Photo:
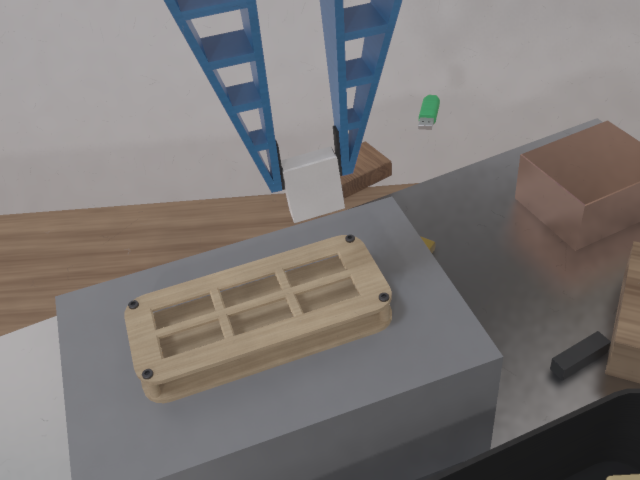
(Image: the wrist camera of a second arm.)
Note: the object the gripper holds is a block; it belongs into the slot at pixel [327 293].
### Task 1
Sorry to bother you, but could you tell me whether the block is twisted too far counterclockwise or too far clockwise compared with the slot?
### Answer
Clockwise
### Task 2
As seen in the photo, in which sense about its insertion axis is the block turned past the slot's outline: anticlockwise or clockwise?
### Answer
clockwise
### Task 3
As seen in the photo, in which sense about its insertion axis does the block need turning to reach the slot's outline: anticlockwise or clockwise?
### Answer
anticlockwise
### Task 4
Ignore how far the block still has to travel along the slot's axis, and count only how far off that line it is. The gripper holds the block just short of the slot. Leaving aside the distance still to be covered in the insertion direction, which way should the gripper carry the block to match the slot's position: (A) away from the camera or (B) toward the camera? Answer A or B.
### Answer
B
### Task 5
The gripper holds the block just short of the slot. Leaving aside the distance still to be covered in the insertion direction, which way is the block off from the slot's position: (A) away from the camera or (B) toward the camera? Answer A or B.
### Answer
A
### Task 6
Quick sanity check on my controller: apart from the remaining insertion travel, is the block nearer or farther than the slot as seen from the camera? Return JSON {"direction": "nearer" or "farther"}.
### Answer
{"direction": "farther"}
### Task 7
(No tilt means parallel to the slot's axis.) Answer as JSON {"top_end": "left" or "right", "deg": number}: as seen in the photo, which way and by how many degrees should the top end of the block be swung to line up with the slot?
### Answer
{"top_end": "right", "deg": 3.1}
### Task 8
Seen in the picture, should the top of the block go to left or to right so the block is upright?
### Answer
right
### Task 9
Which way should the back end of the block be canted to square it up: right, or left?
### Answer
It should be canted right.
